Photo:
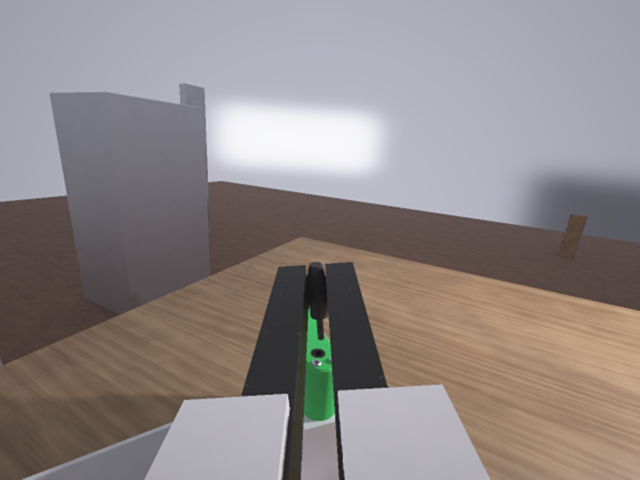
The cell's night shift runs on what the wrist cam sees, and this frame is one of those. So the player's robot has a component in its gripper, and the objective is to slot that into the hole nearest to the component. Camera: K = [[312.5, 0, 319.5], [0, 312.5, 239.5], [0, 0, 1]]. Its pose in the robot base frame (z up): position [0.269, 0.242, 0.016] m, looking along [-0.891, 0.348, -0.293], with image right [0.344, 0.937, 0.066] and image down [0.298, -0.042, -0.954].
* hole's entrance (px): x=317, y=353
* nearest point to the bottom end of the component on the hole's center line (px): x=319, y=339
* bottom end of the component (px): x=321, y=339
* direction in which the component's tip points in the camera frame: [0.07, 0.94, 0.32]

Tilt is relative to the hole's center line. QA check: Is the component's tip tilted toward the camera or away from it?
The tip is tilted 2° away from the camera.

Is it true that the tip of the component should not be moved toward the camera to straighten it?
No
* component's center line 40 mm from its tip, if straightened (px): x=326, y=265
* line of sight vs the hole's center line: 53°
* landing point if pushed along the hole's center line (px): x=320, y=352

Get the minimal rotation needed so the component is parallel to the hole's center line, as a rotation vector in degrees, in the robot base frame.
[-8, 1, 0]

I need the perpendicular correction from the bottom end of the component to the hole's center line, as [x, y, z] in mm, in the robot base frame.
[0.2, -1.3, 0.0]
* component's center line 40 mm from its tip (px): x=315, y=266

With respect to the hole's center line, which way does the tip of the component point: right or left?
right
